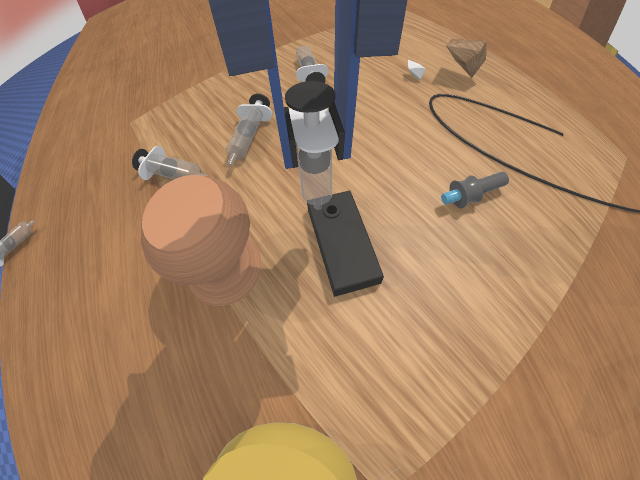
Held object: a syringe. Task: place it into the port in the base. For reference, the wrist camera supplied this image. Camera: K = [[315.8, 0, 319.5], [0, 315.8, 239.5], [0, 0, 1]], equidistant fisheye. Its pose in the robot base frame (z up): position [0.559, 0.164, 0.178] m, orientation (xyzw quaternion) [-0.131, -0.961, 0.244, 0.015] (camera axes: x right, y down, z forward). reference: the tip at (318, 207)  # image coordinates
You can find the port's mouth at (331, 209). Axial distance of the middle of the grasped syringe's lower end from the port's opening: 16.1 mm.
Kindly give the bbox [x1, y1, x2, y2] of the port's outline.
[326, 205, 337, 214]
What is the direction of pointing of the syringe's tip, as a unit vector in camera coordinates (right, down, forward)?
[0.04, 0.47, 0.88]
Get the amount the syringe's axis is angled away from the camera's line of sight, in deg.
34.2 degrees
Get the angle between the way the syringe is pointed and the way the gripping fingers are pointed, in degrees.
5.2 degrees
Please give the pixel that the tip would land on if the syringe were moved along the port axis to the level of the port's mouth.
(319, 221)
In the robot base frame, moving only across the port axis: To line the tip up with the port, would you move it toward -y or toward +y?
-y
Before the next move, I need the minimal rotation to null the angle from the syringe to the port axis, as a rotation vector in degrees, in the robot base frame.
[0, 0, 0]
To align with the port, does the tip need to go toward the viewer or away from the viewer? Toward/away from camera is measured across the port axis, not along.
away
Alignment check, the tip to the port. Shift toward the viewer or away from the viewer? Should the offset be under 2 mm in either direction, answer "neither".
away
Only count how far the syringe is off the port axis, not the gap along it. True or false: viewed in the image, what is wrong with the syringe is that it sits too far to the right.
False
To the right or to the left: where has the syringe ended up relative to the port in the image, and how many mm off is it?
To the left, 8.1 mm
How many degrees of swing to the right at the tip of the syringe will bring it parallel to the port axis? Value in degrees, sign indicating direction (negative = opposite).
0.0
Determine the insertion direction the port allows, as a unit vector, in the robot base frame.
[0.00, 0.00, -1.00]
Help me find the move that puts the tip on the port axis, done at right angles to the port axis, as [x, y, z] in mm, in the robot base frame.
[-9.9, -6.4, 0.0]
